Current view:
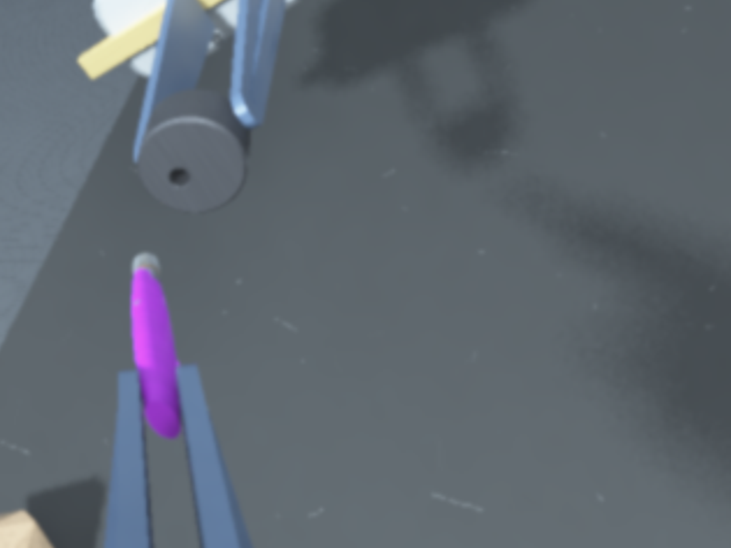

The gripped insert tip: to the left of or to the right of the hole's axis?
left
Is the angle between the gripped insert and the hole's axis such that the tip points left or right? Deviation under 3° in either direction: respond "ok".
left
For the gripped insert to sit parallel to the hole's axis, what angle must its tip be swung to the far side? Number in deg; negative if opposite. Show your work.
Tip at (145, 264)
50 mm back along its center line: (158, 384)
If it were straight, that would be at (100, 453)
The difference has a component of 69.3 px to the near side
At about 4.7 px/mm, that's 69.3 / 4.7 = 14.7 mm
Its tail end leans asin(14.7 / 50) = 17° that way, so its tip points to the far side
So: -17
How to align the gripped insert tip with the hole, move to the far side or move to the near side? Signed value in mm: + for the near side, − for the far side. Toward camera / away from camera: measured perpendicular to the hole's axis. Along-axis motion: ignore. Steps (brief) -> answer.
Tip at (145, 264), hole at (179, 177)
Gap along the axis ≈ 50.3 mm
Pushed straight in, it lands at (175, 142)
Its miss has a component of 33.3 px to the near side
Scale that way ≈ 3.57 px/mm
Offset = 33.3 / 3.57 = 9.3 mm
So: -9.3
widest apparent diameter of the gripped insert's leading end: 25 px
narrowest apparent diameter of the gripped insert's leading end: 23 px
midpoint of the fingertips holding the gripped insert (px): (159, 387)
